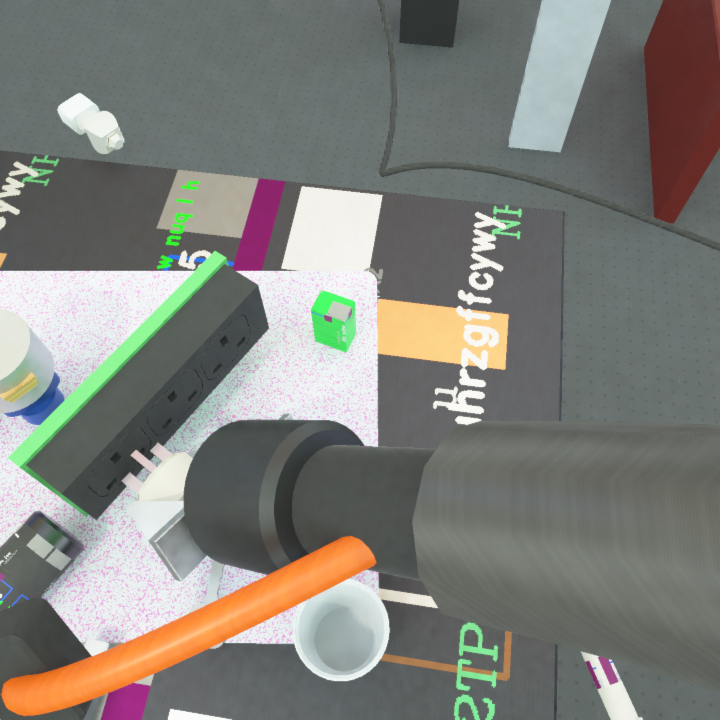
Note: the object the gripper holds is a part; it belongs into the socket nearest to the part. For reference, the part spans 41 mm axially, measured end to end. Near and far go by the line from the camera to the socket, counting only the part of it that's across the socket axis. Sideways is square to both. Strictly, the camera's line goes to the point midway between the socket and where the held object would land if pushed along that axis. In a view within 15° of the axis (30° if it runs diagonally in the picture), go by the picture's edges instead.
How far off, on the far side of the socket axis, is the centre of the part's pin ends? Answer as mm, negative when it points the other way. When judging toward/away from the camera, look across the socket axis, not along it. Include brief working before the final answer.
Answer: Leading end at (136, 457), socket at (120, 462)
Gap along the axis ≈ 4.9 mm
Pushed straight in, it lands at (130, 452)
Its miss has a component of 0.5 px away from the camera
Scale that way ≈ 0.86 px/mm
Offset = 0.5 / 0.86 = 0.6 mm
Final answer: +0.6

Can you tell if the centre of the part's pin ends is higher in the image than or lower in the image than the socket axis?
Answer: Higher

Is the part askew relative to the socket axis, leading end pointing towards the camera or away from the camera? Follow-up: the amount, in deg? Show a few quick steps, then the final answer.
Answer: Leading end at (136, 457)
30 mm back along its center line: (177, 491)
If it were straight, that would be at (177, 488)
The difference has a component of 3.2 px away from the camera
At about 0.72 px/mm, that's 3.2 / 0.72 = 4.4 mm
Its tail end leans asin(4.4 / 30) = 8° that way, so its leading end points towards the camera
Final answer: 8° towards

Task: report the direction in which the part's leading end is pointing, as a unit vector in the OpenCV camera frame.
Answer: [-0.79, -0.59, 0.15]

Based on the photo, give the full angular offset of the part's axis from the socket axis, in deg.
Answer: 9
